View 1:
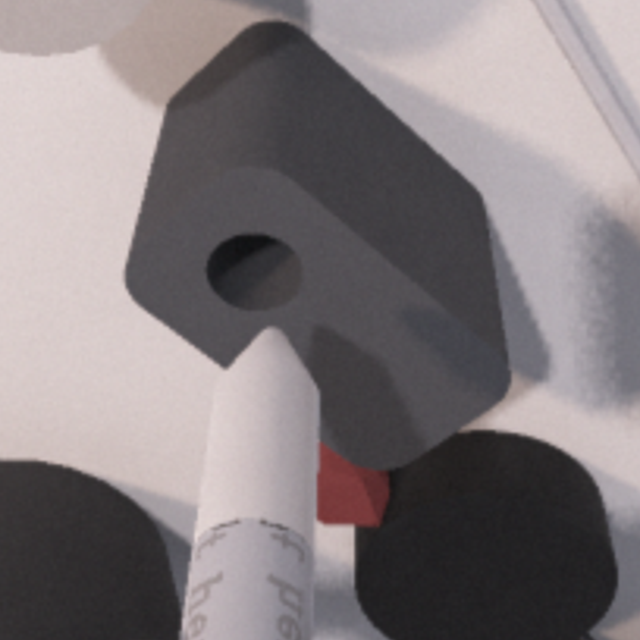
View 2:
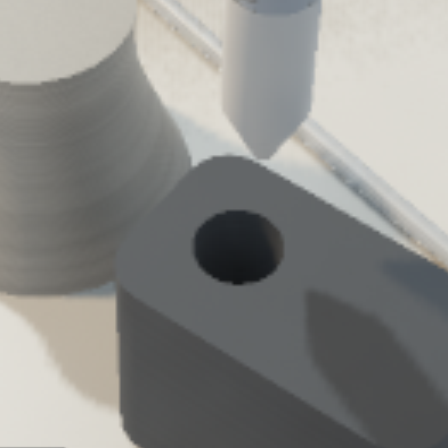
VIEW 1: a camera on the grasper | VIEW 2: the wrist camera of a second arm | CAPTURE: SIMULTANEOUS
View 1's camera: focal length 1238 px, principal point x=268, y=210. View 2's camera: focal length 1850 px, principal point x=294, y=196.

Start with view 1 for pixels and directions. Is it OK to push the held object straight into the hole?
Not yet. Shift the held object 2.8 mm left and 3.4 mm farther from the camera. Then slide it straight in.
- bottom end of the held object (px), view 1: x=272, y=337
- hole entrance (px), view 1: x=254, y=273
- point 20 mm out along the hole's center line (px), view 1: x=242, y=380
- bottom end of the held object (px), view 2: x=262, y=151
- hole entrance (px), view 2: x=238, y=246
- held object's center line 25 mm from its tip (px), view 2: x=271, y=19
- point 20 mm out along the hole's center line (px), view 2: x=243, y=154
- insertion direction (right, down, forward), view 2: [-0.05, 0.60, 0.80]
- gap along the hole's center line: 16.1 mm
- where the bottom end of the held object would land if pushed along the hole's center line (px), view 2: x=257, y=225
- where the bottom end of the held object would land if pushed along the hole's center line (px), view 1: x=279, y=253
